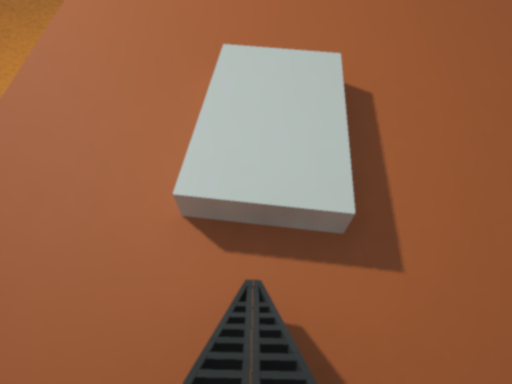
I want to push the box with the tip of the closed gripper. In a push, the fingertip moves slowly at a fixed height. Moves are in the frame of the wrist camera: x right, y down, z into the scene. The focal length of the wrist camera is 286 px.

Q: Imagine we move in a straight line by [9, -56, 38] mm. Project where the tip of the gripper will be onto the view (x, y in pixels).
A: [268, 173]

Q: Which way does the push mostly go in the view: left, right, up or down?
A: up

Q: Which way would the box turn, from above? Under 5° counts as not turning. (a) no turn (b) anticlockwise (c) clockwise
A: a

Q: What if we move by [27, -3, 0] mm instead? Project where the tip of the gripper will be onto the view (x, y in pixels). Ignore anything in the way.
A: [311, 282]

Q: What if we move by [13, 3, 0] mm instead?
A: [281, 295]

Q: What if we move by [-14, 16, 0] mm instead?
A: [223, 323]
